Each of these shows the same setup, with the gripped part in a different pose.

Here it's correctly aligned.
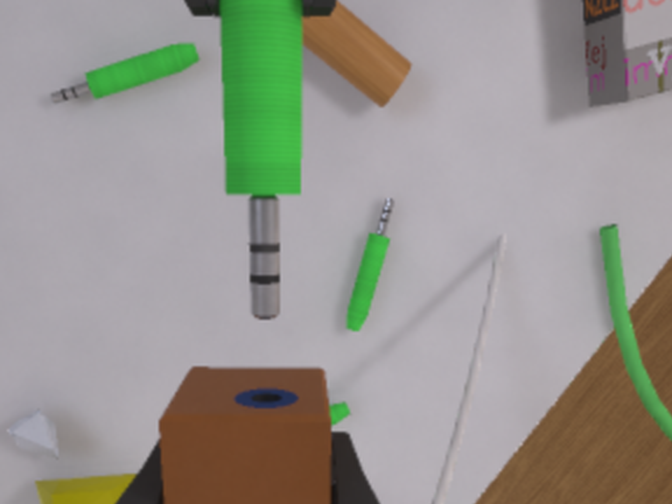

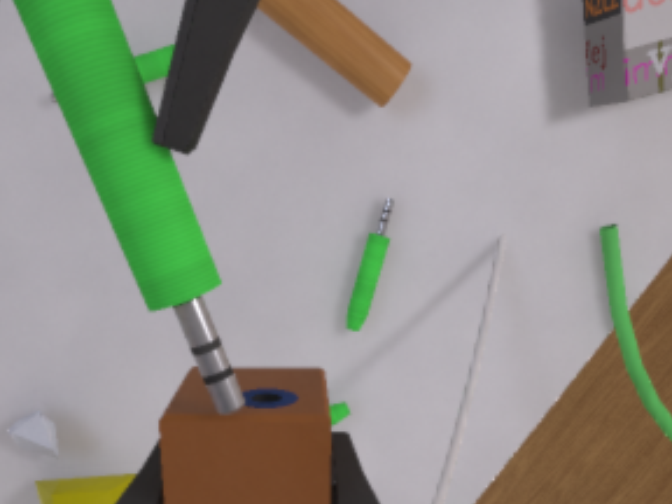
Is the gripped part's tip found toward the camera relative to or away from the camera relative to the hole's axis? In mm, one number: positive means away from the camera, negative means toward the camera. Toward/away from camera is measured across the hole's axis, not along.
-6
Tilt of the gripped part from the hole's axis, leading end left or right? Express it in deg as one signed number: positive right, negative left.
+19.8
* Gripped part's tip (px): (232, 410)
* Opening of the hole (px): (266, 398)

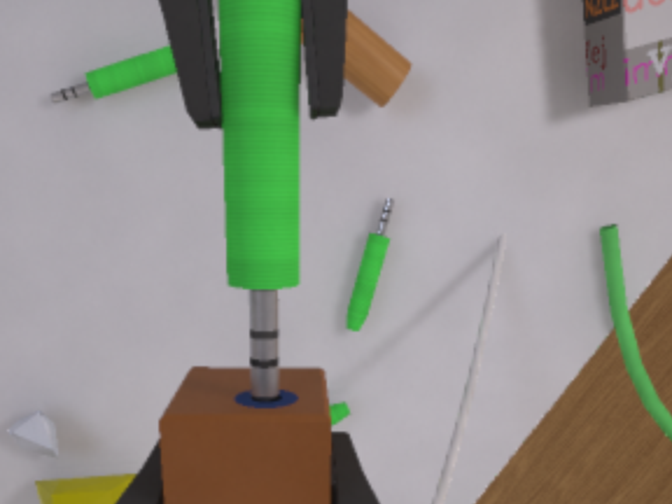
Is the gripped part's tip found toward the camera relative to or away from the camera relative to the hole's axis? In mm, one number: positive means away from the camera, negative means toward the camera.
0
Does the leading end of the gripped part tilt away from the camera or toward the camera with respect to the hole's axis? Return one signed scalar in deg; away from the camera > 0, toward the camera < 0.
-0.1
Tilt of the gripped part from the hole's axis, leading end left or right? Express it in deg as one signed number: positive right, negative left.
0.0
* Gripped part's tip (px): (264, 396)
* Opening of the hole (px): (266, 398)

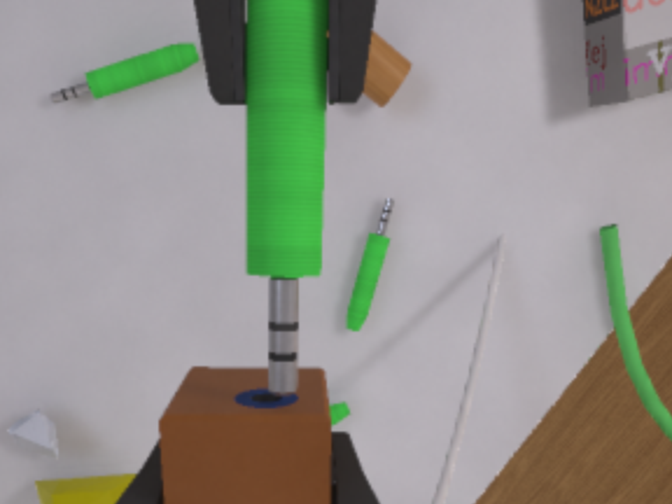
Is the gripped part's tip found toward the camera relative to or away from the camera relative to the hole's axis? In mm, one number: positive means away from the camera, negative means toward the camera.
-3
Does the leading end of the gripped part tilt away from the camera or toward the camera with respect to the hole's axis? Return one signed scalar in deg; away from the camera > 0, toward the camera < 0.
-3.6
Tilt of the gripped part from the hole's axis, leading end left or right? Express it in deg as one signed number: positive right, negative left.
-1.1
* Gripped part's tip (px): (282, 393)
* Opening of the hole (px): (266, 398)

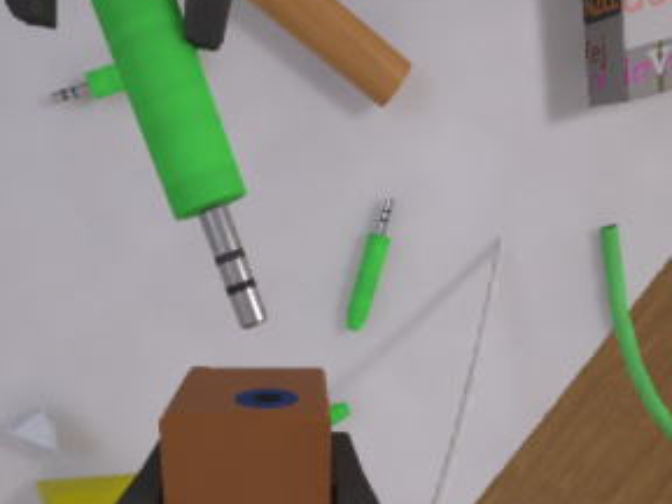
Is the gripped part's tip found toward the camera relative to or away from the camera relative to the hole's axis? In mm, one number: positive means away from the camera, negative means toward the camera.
-3
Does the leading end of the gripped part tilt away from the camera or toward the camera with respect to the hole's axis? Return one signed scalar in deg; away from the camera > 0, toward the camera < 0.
-8.1
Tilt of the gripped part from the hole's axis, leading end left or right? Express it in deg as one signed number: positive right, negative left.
+19.7
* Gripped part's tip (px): (255, 325)
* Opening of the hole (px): (266, 398)

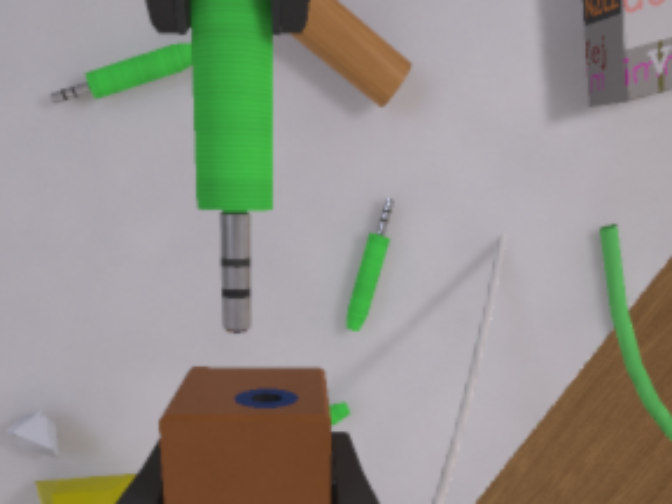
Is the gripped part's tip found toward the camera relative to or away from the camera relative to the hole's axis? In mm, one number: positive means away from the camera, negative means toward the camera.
0
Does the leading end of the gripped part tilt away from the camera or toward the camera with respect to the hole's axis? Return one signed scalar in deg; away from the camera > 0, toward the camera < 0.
0.0
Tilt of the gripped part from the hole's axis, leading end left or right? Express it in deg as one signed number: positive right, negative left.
-0.7
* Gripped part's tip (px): (236, 331)
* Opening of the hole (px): (266, 398)

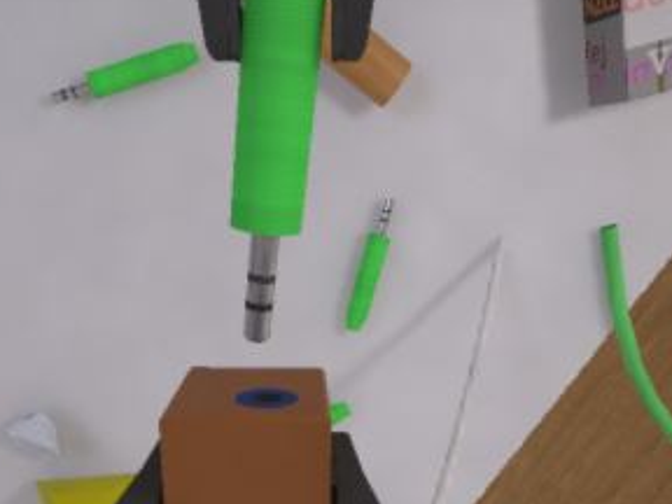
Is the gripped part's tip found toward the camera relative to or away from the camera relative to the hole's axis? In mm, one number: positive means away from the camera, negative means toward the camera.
+5
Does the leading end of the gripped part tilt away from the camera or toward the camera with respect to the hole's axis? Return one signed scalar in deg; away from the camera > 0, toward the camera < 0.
+6.8
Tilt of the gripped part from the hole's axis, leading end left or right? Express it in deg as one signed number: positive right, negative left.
-5.7
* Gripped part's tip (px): (256, 339)
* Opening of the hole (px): (266, 398)

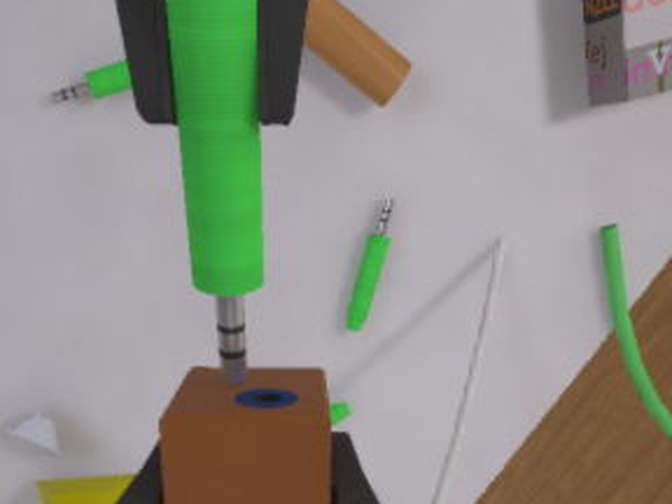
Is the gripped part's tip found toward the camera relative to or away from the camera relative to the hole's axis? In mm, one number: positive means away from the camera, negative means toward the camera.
+5
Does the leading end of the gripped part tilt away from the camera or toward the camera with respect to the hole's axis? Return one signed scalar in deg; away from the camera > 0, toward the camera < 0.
+15.8
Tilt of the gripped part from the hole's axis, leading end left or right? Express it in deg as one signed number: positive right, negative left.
+1.0
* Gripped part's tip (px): (234, 380)
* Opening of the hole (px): (266, 398)
